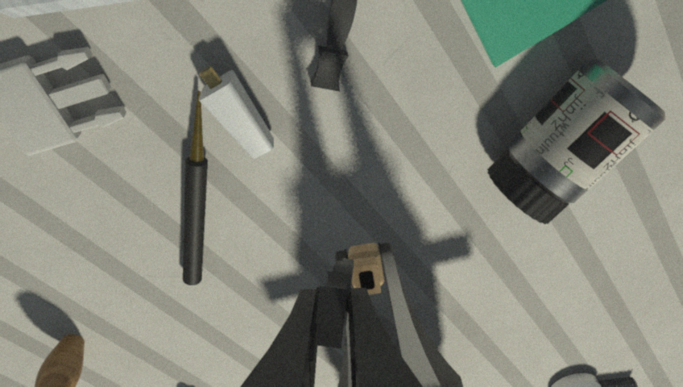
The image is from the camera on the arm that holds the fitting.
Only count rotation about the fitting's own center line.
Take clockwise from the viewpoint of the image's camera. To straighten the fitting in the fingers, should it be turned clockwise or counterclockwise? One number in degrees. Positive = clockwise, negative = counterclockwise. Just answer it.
-8
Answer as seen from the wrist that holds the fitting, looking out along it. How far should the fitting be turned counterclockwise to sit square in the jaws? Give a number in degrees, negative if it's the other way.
8
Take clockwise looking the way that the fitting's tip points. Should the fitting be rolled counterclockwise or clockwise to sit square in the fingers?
counterclockwise
